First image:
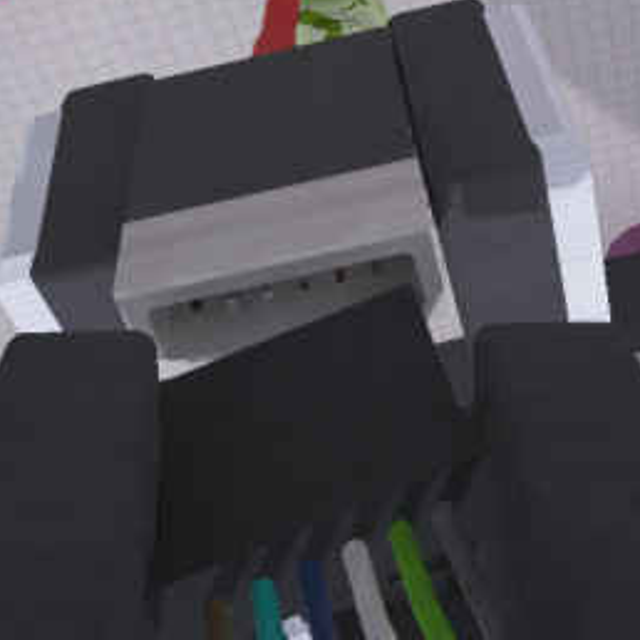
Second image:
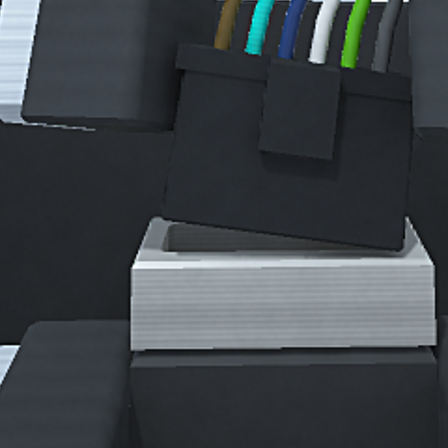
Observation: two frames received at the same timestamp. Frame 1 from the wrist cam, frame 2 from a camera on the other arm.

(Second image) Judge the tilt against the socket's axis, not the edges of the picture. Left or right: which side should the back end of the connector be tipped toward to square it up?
Left
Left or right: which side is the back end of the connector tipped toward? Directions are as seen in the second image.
Right
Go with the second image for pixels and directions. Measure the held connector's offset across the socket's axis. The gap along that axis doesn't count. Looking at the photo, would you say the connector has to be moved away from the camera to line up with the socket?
Yes
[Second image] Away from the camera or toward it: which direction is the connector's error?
Toward the camera.
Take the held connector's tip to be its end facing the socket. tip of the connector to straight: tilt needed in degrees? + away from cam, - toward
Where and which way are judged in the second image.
+7°
